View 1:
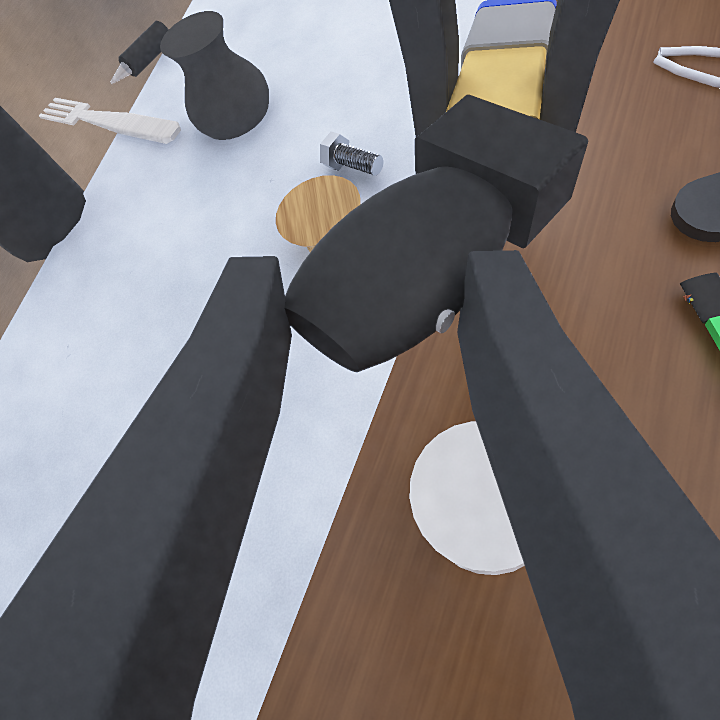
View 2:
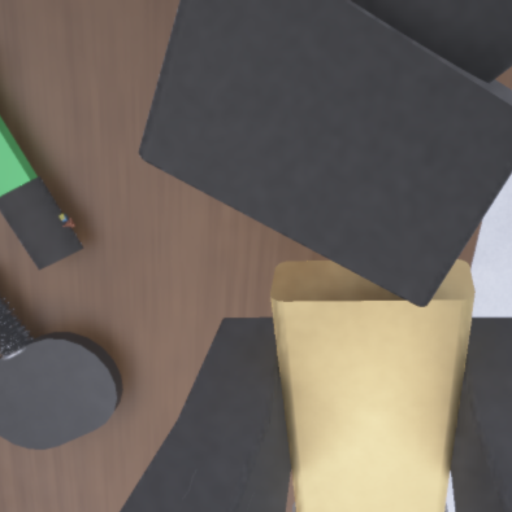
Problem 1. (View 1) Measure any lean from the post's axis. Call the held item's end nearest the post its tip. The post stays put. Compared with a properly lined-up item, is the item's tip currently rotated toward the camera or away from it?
The tip is rotated 10° toward the camera.
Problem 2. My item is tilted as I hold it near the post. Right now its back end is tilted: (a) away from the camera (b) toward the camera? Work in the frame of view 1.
a
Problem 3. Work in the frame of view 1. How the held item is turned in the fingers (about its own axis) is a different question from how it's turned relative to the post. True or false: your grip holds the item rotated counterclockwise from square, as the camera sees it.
True
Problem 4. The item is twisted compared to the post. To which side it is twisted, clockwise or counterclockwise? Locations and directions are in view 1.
Clockwise
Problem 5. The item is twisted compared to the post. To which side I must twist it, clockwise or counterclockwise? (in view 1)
Counterclockwise
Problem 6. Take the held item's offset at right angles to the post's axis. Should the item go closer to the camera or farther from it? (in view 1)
Farther
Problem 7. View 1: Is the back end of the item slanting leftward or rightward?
It slants leftward.
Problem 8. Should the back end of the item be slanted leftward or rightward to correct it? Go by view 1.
It should be slanted rightward.
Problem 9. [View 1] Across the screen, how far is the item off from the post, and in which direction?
7.5 mm to the right
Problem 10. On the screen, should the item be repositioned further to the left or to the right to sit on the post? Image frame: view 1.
It should be repositioned further to the left.
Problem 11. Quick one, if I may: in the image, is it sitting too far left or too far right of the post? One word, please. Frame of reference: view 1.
right
